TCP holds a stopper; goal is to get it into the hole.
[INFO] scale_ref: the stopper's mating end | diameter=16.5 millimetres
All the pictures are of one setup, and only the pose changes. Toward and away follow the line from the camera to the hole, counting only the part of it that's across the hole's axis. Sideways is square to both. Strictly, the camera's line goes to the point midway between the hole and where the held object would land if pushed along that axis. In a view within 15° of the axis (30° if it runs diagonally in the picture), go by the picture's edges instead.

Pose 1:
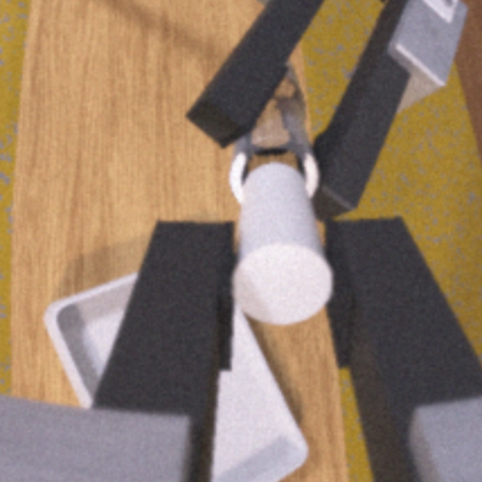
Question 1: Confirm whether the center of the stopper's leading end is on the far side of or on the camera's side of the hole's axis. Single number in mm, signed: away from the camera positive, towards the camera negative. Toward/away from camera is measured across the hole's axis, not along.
0.0
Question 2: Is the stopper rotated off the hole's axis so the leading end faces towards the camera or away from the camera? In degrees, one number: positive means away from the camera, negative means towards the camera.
0.0
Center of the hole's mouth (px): (274, 178)
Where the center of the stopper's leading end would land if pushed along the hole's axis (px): (273, 178)

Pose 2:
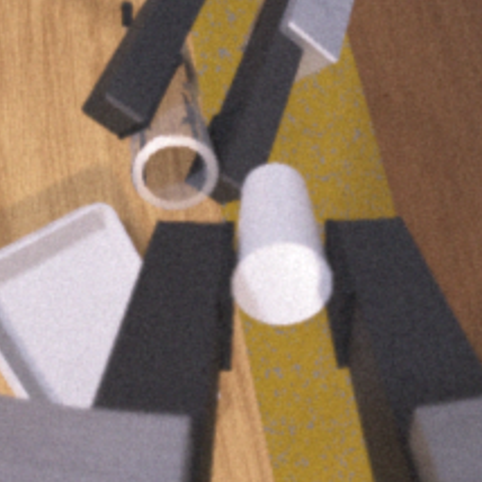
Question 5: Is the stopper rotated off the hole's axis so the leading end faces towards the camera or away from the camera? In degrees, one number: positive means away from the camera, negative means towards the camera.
10.4
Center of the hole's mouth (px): (175, 174)
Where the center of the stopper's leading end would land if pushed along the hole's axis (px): (261, 164)

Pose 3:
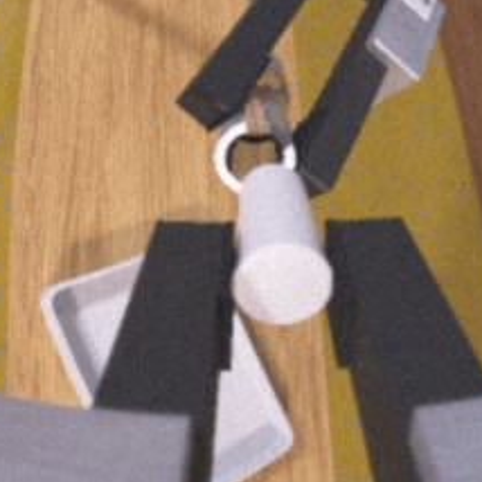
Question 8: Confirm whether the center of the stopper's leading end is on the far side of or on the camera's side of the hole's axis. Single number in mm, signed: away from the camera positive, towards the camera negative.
0.3
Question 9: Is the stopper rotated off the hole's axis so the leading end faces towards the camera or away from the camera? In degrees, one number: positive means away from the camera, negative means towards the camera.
0.2
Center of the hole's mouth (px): (254, 159)
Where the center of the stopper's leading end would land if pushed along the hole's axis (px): (269, 159)

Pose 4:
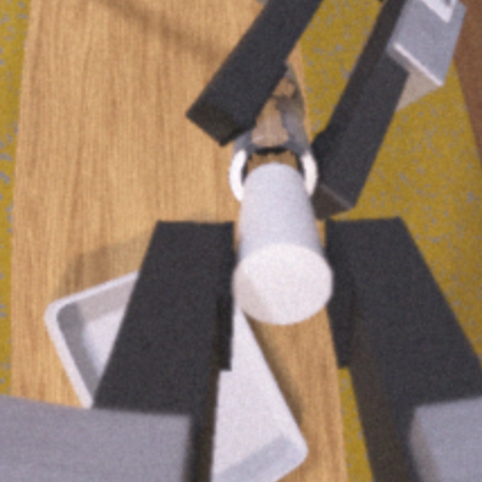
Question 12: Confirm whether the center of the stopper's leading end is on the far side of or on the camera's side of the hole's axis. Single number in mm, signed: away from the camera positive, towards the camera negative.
0.0
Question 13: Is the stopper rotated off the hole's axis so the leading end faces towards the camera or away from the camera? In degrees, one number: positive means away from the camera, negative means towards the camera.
0.0
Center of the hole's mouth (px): (273, 176)
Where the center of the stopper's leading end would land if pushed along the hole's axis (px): (273, 176)

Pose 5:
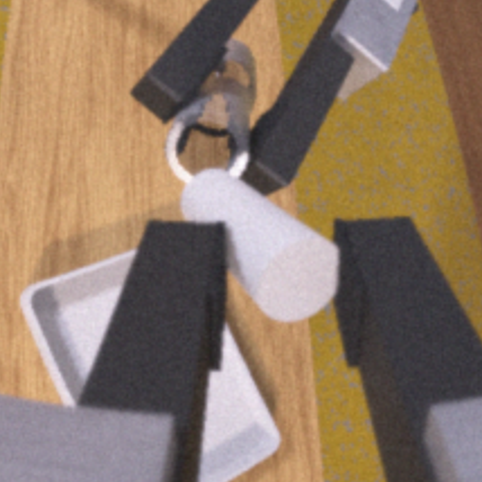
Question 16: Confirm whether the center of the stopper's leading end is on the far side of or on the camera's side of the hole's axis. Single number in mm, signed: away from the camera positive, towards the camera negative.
3.9
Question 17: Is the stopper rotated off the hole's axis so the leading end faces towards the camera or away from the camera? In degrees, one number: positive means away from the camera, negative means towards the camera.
6.2
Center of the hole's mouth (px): (206, 151)
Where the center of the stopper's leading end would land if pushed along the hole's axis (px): (217, 166)

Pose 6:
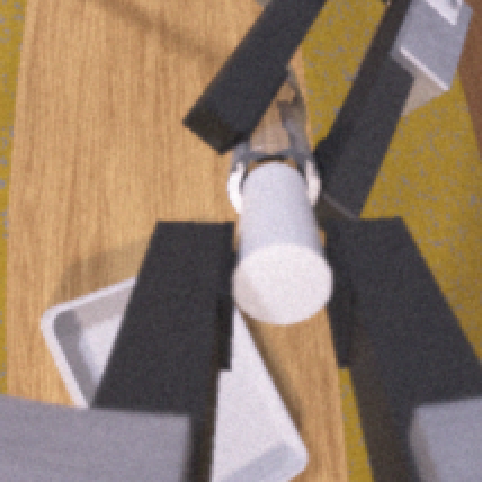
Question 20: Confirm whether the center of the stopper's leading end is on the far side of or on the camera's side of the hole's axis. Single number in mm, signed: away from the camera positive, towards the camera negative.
0.1
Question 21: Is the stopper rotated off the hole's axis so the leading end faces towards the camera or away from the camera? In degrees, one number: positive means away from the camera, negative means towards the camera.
0.0
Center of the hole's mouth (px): (273, 187)
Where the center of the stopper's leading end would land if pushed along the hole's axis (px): (274, 187)

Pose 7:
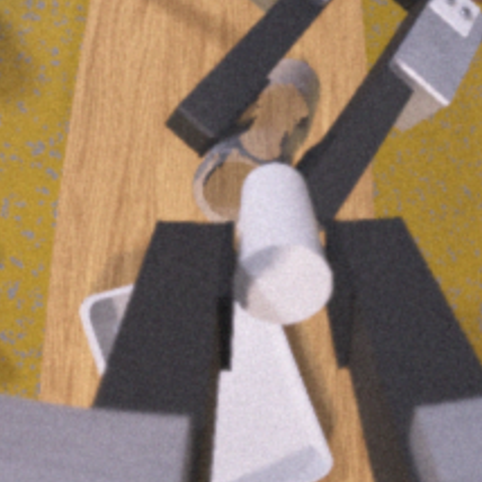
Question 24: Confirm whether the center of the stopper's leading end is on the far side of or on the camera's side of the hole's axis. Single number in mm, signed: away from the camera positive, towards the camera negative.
-6.9
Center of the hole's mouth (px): (235, 191)
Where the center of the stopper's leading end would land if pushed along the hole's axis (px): (277, 183)

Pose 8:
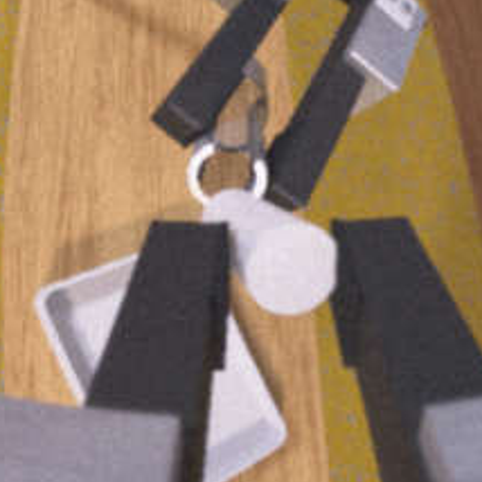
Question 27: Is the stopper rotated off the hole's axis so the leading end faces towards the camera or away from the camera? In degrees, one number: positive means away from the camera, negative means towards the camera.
16.1
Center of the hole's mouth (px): (226, 177)
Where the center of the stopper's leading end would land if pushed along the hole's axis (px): (235, 178)
